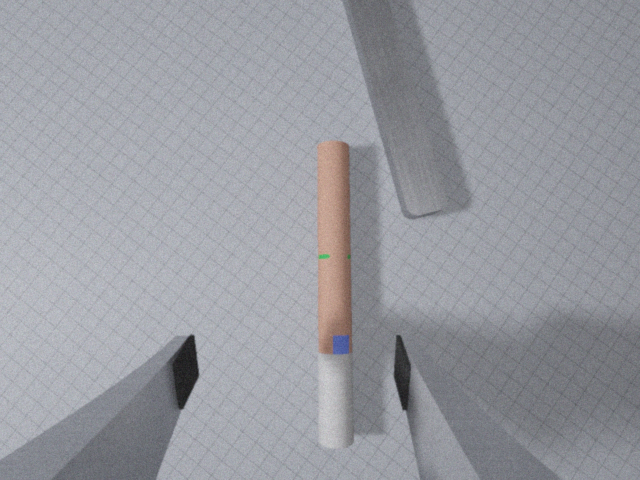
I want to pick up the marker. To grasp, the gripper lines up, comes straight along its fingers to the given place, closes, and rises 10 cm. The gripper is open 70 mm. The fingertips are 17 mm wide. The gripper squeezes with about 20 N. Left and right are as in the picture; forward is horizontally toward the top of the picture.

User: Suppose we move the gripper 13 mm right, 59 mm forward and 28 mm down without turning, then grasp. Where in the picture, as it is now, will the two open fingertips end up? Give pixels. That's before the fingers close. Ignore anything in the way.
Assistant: (252, 206) and (409, 206)

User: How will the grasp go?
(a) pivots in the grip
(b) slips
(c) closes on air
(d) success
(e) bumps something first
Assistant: c

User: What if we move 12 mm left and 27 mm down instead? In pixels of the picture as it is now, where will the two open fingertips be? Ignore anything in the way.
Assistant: (191, 343) and (355, 343)

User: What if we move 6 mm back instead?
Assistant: (196, 373) and (395, 373)

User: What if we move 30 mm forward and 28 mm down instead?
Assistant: (221, 273) and (381, 273)

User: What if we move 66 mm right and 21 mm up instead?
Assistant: (395, 368) and (631, 369)

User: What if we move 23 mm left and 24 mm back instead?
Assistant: (128, 426) and (328, 427)

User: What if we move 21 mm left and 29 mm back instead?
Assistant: (135, 441) and (336, 443)
